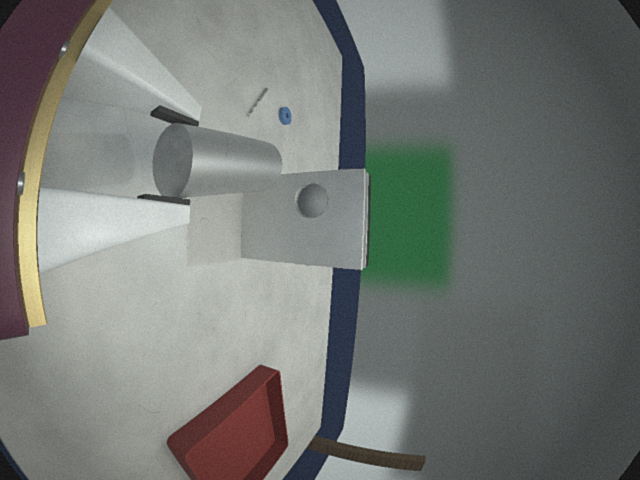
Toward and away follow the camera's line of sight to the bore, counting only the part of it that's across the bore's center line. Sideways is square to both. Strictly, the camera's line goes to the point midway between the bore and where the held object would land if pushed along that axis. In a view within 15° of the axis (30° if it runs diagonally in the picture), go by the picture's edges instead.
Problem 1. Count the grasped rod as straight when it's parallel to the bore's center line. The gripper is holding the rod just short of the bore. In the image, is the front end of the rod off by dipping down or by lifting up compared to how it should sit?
up

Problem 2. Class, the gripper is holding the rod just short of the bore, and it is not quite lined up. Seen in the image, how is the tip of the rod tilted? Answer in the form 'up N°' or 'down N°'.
up 10°

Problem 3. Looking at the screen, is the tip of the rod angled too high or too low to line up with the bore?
Too high

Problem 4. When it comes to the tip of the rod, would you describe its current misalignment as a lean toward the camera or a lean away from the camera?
Away

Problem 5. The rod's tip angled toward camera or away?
away

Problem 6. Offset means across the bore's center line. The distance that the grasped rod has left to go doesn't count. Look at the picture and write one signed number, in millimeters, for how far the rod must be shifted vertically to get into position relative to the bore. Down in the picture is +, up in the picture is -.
+10 mm

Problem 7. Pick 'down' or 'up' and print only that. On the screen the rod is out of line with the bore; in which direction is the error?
up
